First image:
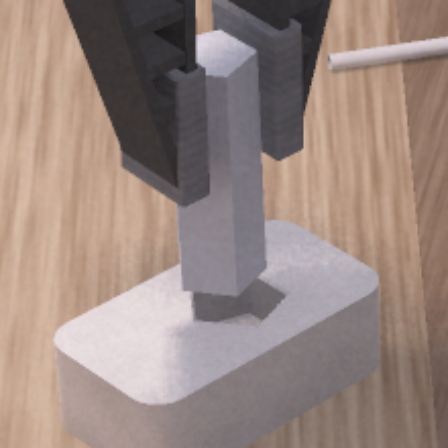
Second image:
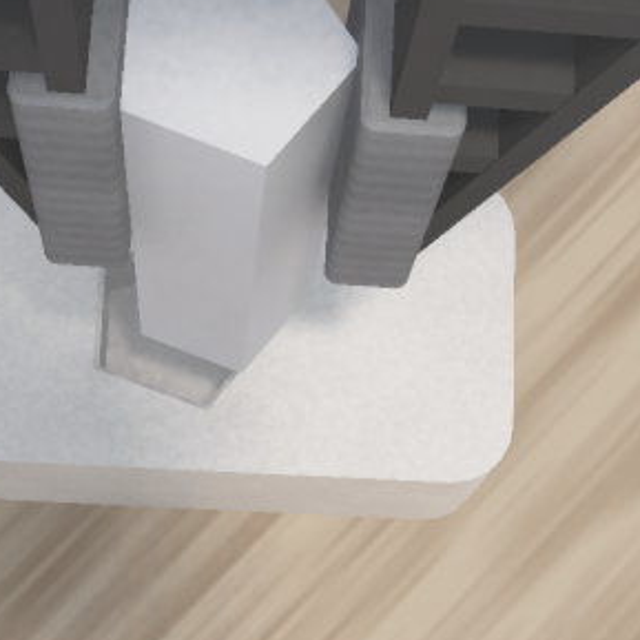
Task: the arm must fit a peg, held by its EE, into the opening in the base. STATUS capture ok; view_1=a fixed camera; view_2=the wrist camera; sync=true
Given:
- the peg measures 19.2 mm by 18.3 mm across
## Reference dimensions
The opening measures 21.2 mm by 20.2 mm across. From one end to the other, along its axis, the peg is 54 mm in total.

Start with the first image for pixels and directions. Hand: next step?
Move the peg 0.33 cm right and 0.29 cm away from the camera. Then guide it straight in.
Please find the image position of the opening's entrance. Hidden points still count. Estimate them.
(235, 297)
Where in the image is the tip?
(219, 271)
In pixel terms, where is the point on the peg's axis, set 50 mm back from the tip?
(208, 71)
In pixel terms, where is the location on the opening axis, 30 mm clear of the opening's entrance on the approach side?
(230, 181)
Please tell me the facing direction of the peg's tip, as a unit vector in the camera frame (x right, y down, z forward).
[0.00, 0.83, 0.55]
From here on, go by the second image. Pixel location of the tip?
(219, 288)
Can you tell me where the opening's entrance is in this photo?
(180, 313)
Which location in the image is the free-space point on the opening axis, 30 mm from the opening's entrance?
(178, 213)
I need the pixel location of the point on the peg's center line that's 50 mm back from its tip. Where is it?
(231, 71)
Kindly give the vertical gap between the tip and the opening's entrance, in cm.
0.90 cm
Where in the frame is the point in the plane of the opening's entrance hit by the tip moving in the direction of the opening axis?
(217, 314)
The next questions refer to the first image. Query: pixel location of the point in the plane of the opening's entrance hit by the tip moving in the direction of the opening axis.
(221, 306)
